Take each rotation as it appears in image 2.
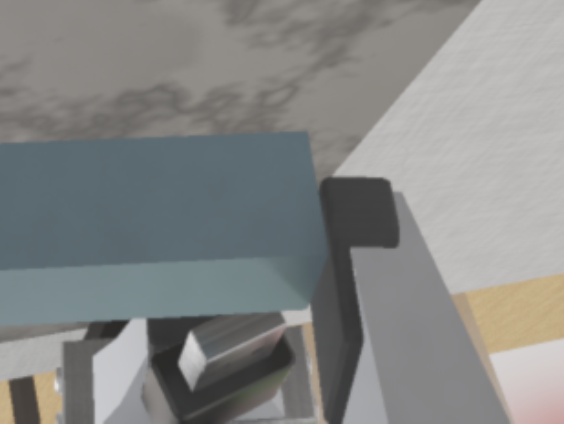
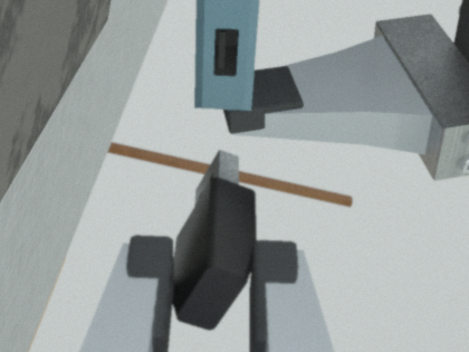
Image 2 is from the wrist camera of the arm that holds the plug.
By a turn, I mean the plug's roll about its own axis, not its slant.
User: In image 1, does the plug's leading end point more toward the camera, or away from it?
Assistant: Toward

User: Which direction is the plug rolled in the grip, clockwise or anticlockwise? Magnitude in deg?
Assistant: 22° clockwise

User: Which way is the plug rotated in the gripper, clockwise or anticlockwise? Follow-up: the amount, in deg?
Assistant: 22° clockwise
